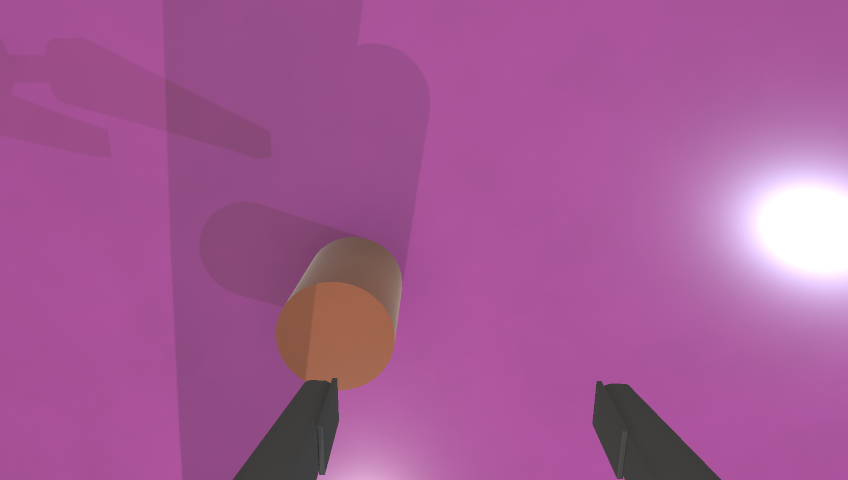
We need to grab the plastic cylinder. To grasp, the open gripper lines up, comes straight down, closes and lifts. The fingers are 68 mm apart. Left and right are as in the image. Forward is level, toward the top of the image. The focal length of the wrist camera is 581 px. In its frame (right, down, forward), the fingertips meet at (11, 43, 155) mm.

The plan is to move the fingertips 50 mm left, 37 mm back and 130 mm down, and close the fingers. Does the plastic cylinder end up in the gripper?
Yes

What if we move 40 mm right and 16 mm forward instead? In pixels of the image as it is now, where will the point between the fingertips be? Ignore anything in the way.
(623, 346)

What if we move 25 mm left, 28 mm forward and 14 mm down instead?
(373, 281)
